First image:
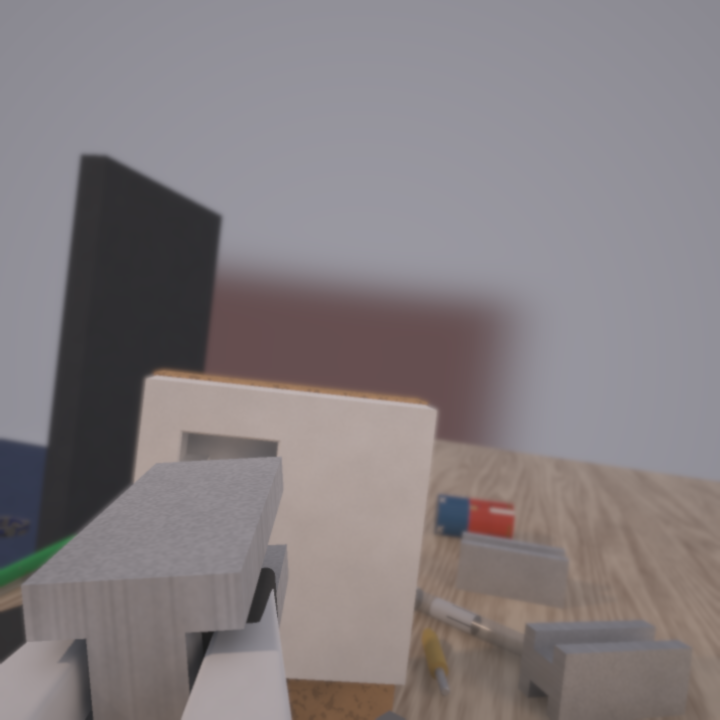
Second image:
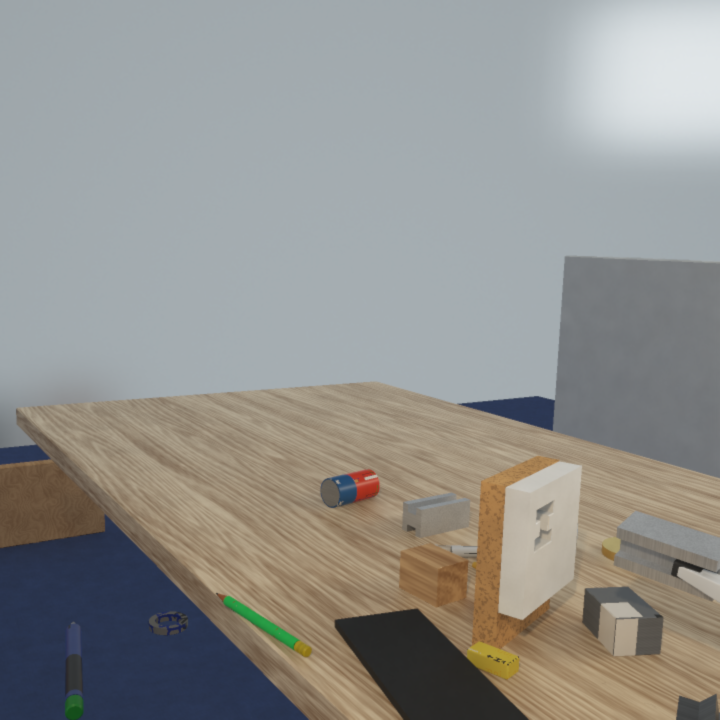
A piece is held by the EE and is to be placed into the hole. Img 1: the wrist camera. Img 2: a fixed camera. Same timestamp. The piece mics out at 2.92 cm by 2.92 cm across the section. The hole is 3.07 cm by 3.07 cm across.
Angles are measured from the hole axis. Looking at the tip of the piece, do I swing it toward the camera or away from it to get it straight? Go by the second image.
Toward
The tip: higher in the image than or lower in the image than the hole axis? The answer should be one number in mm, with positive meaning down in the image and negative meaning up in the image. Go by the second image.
-4.8
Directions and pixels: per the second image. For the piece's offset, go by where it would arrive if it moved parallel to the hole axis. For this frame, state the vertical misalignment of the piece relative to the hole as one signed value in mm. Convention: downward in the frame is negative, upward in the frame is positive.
+4.8 mm
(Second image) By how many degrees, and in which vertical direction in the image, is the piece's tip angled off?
5.9° up
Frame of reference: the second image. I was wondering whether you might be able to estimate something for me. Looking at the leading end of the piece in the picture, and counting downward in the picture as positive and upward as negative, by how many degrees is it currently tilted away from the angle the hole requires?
-5.9°
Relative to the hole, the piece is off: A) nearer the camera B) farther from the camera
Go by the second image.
B
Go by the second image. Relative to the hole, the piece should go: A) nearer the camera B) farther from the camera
A
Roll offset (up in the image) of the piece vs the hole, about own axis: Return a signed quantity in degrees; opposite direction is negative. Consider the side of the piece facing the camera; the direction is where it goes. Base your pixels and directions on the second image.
-9.7
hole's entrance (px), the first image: (225, 484)
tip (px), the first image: (223, 520)
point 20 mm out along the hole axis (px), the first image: (219, 499)
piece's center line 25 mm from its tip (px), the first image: (201, 563)
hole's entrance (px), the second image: (544, 526)
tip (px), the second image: (624, 537)
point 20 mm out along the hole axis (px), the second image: (571, 532)
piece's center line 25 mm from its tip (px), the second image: (660, 550)
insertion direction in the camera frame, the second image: [-0.81, -0.11, 0.57]
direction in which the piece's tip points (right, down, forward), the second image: [-0.76, -0.20, 0.62]
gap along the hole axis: 56.3 mm
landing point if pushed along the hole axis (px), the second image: (547, 519)
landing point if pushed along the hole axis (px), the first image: (238, 474)
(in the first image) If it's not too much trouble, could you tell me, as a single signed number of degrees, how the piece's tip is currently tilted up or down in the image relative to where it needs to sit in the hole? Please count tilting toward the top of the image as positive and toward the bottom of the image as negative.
+4.2°
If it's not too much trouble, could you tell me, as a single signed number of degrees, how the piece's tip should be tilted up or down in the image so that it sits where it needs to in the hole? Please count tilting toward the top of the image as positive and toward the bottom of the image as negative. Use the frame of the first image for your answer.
-4.2°
